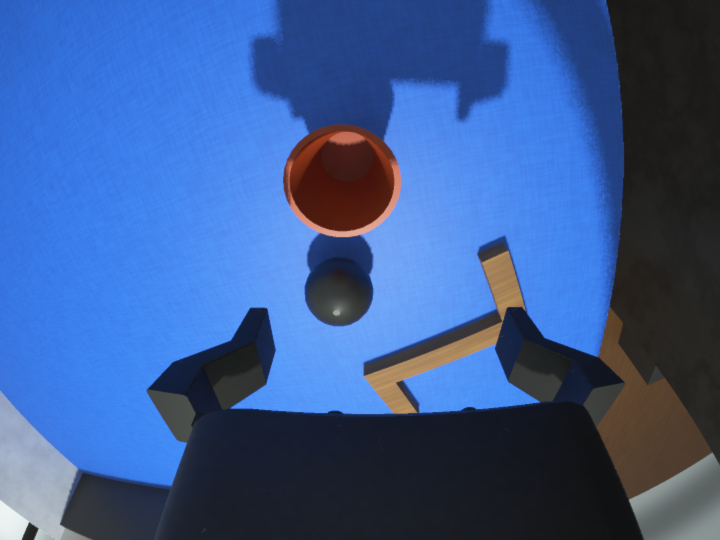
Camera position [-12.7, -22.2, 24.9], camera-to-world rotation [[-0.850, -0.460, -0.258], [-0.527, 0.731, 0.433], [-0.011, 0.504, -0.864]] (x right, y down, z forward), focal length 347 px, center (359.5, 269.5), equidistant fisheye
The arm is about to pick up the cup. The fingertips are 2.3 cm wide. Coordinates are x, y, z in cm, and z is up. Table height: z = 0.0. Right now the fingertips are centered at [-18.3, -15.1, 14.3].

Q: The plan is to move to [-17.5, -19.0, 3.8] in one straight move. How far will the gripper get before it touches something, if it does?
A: About 7.6 cm

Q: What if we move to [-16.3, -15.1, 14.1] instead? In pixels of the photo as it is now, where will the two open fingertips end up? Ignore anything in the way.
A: [229, 305] and [465, 306]

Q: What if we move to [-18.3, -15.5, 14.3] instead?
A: [275, 324] and [506, 323]
